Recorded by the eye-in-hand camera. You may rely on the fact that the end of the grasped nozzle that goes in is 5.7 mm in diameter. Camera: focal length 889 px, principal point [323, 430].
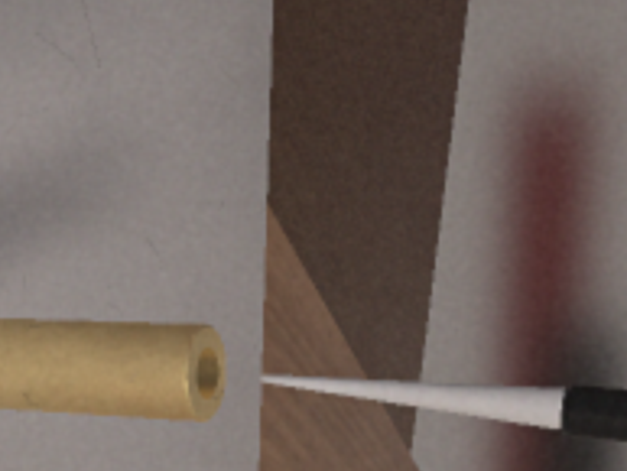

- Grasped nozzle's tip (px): [262, 378]
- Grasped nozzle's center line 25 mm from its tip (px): [422, 394]
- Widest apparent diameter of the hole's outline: 53 px
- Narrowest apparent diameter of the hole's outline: 22 px
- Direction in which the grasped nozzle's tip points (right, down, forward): [-0.95, -0.11, 0.29]
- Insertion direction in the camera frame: [-0.95, -0.06, 0.29]
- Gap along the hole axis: 8.1 mm
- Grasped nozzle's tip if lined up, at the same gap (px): [257, 375]
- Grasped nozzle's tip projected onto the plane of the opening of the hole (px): [213, 376]
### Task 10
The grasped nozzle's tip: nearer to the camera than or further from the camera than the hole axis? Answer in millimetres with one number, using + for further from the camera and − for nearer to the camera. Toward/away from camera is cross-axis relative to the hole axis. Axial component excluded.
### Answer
2.1
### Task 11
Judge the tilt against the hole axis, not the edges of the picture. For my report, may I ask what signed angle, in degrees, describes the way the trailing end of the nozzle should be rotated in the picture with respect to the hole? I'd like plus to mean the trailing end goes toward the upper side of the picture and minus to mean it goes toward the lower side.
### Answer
+3°
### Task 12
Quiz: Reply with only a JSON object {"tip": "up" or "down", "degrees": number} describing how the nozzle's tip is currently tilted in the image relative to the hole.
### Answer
{"tip": "up", "degrees": 3}
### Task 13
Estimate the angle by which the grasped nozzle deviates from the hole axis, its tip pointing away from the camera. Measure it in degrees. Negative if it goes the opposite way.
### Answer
0
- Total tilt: 3 deg
